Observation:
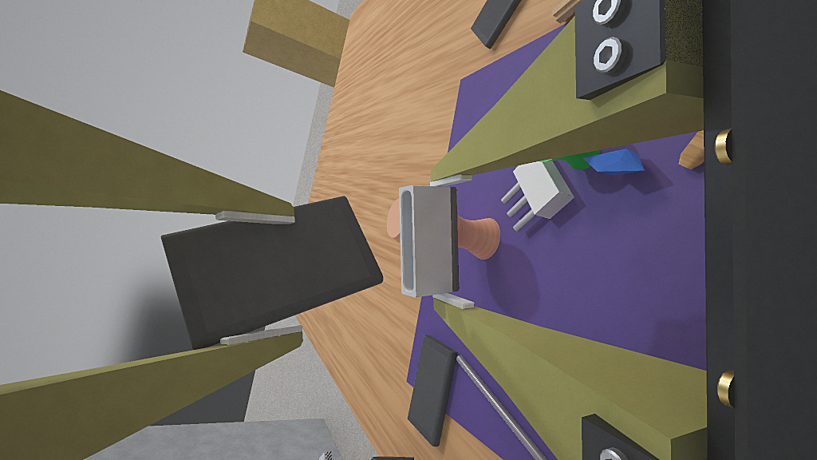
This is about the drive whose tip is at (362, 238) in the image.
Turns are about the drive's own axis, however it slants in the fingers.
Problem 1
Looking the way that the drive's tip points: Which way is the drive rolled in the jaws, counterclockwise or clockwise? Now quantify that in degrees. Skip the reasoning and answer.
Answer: Counterclockwise, 18 deg

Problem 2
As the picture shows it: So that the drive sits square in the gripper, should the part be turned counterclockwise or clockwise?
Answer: Clockwise

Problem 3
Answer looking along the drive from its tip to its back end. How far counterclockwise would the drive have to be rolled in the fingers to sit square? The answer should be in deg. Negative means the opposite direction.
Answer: 18
